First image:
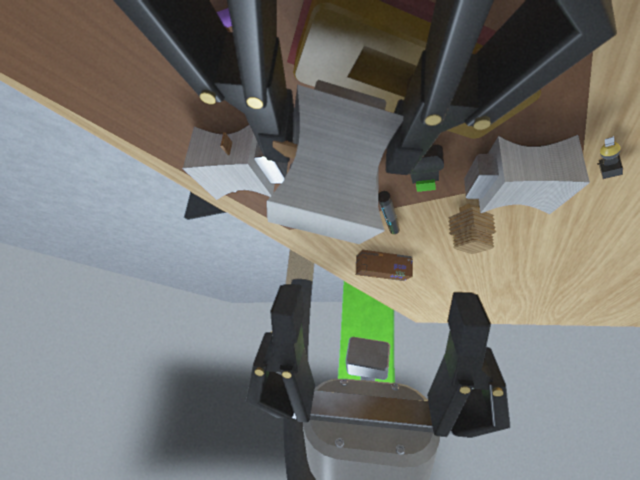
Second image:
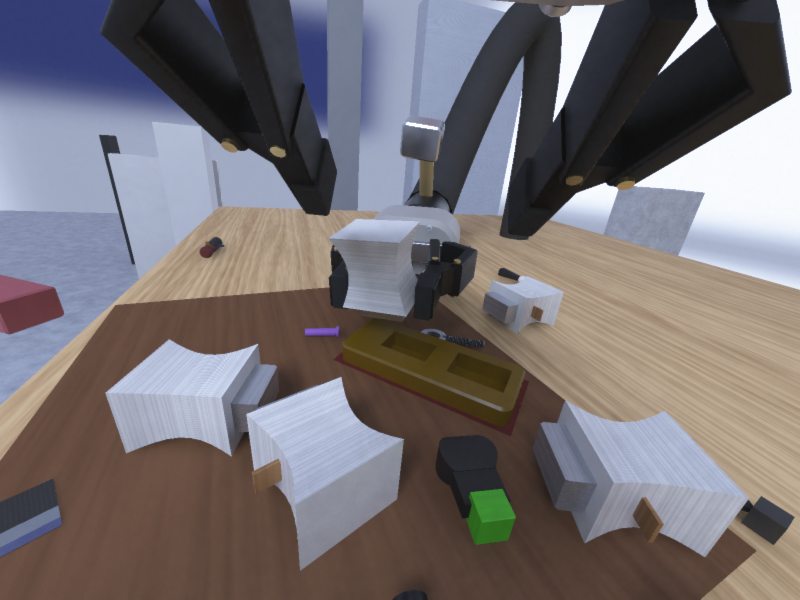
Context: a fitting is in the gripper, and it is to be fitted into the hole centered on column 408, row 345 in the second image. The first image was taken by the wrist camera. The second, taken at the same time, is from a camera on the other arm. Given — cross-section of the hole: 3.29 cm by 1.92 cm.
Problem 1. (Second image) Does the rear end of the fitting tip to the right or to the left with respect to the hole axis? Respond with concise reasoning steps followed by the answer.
Tip at (386, 312)
50 mm back along its center line: (377, 240)
If it were straight, that would be at (387, 238)
The difference has a component of 10.0 px to the left
At about 1.72 px/mm, that's 10.0 / 1.72 = 5.8 mm
Its rear end leans asin(5.8 / 50) = 7° that way, so its tip points to the right
So: Left
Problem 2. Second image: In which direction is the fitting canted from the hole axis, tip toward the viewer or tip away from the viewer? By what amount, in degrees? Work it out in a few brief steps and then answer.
If it were straight, the fitting would be seen about 59° from end-on
It's seen about 57° from end-on
Its rear end leans 59 - 57 = 2° toward the viewer, so its tip points away from the viewer
So: Away, 2°
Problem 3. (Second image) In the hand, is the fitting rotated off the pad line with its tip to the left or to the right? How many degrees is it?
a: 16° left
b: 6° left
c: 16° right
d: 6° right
d
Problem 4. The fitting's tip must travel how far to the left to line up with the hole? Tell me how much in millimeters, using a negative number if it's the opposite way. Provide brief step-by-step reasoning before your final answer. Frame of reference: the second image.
Tip at (386, 312), hole at (408, 345)
Gap along the axis ≈ 20.3 mm
Pushed straight in, it lands at (385, 337)
Its miss has a component of 23.3 px to the left
Scale that way ≈ 1.48 px/mm
Offset = 23.3 / 1.48 = 15.7 mm
So: -15.7
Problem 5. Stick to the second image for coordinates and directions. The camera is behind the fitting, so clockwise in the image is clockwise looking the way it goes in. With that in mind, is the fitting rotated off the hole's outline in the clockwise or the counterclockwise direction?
It's rotated off in the counterclockwise direction.
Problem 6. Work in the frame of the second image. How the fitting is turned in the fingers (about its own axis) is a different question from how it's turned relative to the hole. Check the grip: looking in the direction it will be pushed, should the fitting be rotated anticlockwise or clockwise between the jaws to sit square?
It should be rotated anticlockwise between the jaws.
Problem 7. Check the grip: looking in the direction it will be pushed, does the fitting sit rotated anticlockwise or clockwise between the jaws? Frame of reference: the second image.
It sits rotated clockwise between the jaws.
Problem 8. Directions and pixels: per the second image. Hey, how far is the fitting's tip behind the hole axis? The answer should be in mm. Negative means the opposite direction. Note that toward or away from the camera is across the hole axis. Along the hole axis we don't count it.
8.0
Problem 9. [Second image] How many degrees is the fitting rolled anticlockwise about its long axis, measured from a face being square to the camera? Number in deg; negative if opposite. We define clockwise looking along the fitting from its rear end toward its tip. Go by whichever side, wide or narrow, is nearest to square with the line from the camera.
-27
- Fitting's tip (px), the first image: (347, 100)
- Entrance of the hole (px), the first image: (387, 74)
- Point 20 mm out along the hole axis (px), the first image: (385, 111)
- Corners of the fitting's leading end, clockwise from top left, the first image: (318, 79), (385, 99), (373, 119), (313, 101)
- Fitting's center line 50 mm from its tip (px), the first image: (323, 210)
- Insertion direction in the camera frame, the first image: [0.11, -0.96, 0.26]
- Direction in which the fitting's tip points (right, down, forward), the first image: [0.21, -0.96, 0.19]
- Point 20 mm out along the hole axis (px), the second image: (410, 319)
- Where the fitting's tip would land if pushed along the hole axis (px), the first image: (351, 62)
